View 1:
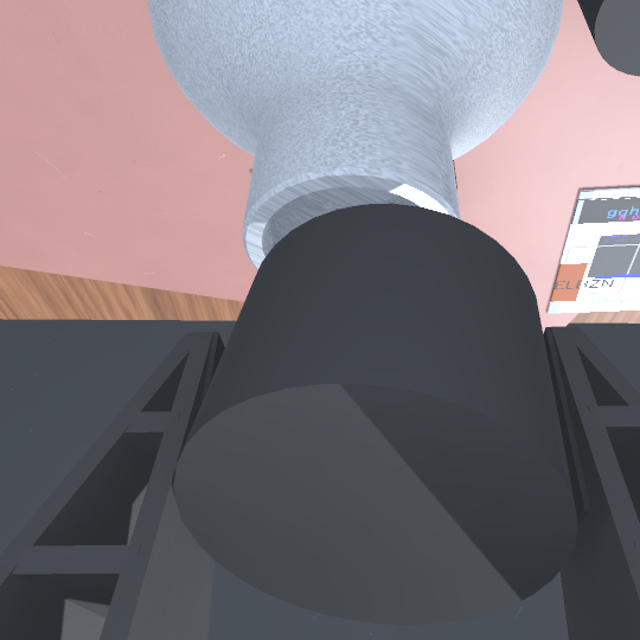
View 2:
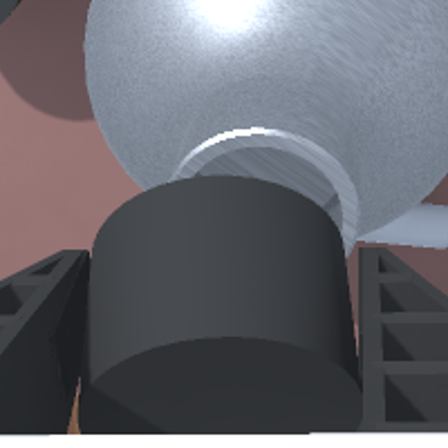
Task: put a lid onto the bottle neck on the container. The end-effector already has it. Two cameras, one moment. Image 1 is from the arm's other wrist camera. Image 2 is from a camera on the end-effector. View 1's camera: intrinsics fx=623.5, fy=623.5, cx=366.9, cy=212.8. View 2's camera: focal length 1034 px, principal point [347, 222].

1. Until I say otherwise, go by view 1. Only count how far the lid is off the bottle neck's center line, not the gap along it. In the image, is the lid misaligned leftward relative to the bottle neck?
No
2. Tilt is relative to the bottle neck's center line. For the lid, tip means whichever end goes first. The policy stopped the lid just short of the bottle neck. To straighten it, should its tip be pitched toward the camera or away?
Its tip should be pitched toward the camera.
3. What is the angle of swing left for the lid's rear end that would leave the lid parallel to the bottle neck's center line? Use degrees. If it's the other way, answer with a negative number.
-6
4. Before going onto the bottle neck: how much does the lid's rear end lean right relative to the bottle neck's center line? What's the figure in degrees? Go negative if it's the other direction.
-6
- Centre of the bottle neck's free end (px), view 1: [352, 248]
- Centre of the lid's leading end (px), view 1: [391, 324]
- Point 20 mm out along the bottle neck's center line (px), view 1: [349, 390]
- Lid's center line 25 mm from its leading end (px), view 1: [370, 520]
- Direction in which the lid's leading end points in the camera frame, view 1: [0.11, -0.53, 0.84]
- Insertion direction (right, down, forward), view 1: [0.00, -0.76, 0.65]
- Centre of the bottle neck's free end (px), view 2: [262, 218]
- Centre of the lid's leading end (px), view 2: [220, 261]
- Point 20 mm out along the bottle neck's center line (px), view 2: [249, 296]
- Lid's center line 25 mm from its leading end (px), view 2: [223, 417]
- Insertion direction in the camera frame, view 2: [0.01, -0.52, 0.85]
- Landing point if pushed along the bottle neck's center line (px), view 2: [229, 218]
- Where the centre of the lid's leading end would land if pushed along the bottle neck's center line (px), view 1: [389, 248]
